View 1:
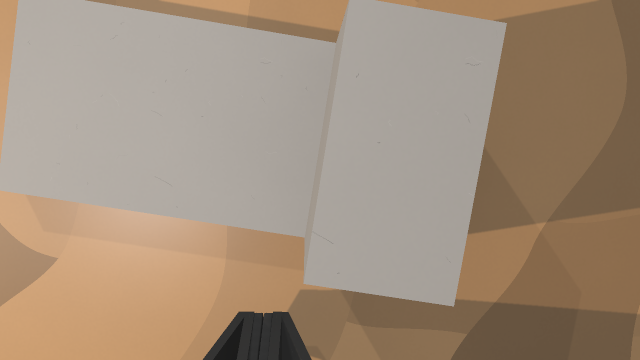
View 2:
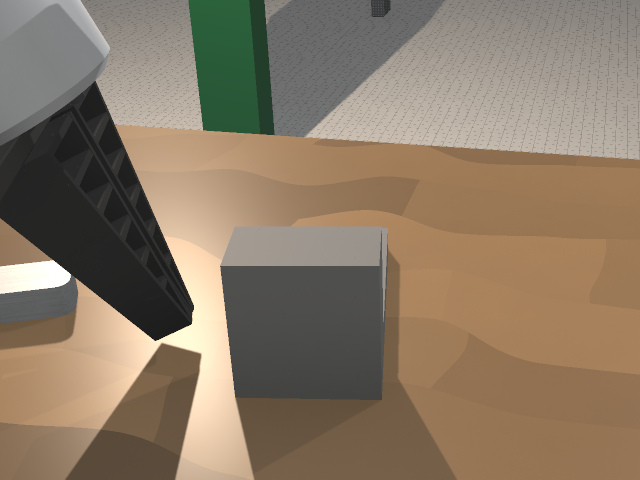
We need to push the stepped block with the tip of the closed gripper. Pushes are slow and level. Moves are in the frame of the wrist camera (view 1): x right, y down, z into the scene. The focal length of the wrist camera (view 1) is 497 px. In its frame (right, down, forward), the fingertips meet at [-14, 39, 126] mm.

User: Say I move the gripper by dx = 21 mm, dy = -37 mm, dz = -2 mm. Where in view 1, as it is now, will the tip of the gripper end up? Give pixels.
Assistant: [349, 188]

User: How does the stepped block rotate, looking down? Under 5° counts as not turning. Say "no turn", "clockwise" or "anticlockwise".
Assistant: anticlockwise
